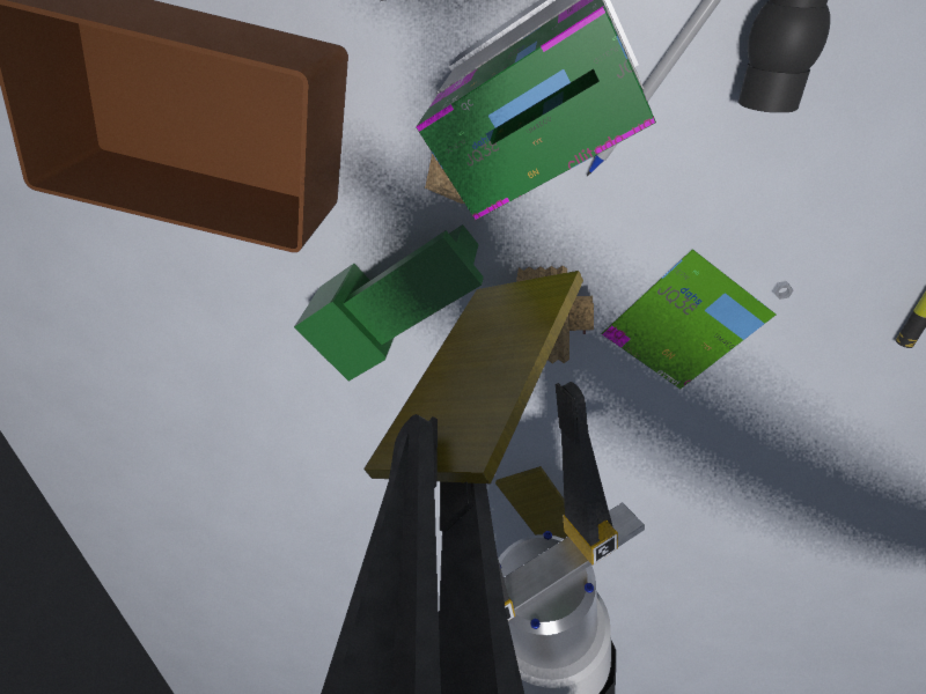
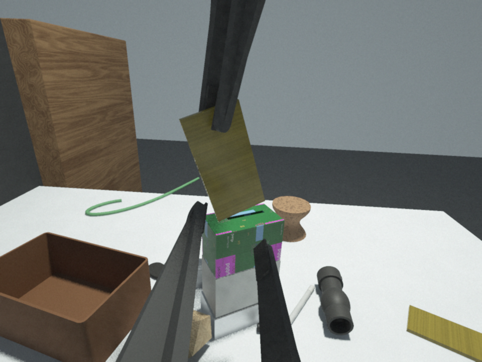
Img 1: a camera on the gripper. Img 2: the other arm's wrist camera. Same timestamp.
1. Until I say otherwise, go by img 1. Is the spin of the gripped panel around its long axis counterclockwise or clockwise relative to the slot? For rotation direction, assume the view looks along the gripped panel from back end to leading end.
clockwise

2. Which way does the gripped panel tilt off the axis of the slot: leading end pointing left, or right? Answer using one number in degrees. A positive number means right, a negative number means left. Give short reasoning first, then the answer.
Leading end at [527, 284]
50 mm back along its center line: [475, 379]
If it were straight, that would be at [519, 366]
The difference has a component of 42.4 px left
At about 3.23 px/mm, that's 42.4 / 3.23 = 13.1 mm
Its back end leans asin(13.1 / 50) = 15° that way, so its leading end points right
Answer: 15

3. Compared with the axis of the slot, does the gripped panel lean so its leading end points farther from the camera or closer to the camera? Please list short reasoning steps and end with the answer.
Leading end at [527, 284]
50 mm back along its center line: [475, 379]
If it were straight, that would be at [519, 366]
The difference has a component of 22.7 px farther from the camera
At about 2.54 px/mm, that's 22.7 / 2.54 = 8.9 mm
Its back end leans asin(8.9 / 50) = 10° that way, so its leading end points closer to the camera
Answer: closer

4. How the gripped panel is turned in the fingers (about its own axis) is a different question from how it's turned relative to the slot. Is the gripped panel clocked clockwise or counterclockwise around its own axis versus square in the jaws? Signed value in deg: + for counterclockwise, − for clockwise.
-22

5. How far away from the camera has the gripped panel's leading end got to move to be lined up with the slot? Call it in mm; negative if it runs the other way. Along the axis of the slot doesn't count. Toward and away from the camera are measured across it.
-53.9

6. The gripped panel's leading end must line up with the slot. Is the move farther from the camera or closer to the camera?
closer
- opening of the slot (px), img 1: [540, 108]
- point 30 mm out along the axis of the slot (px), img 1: [537, 133]
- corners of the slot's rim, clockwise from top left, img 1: [485, 133], [593, 68], [599, 81], [492, 145]
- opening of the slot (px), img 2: [245, 214]
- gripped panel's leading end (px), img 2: [241, 210]
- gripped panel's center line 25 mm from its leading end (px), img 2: [233, 185]
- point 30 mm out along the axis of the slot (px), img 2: [247, 189]
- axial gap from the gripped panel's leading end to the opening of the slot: 33.7 mm
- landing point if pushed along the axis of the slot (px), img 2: [239, 243]
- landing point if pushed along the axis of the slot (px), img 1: [531, 244]
